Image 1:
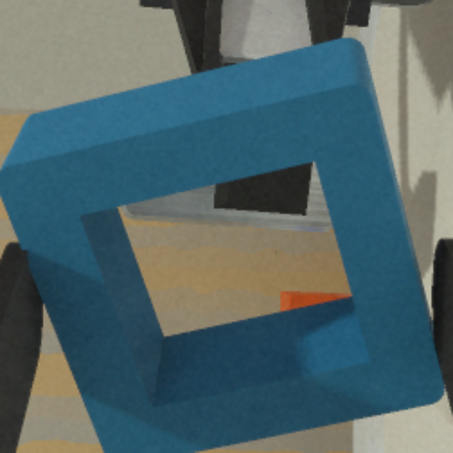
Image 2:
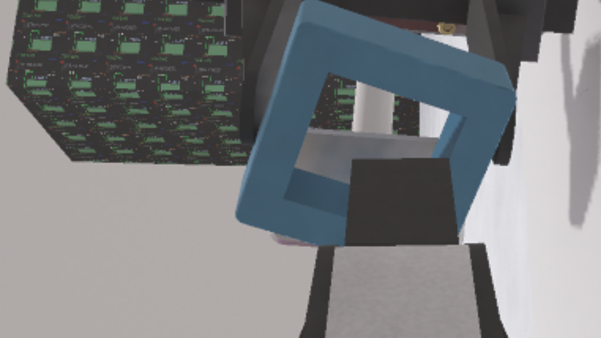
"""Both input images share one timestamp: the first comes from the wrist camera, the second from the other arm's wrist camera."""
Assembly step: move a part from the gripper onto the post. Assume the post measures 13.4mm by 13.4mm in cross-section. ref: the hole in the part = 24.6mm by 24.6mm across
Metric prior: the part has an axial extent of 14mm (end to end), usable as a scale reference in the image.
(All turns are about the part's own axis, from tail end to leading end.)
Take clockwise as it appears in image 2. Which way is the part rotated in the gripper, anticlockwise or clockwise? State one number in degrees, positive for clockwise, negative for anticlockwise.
15
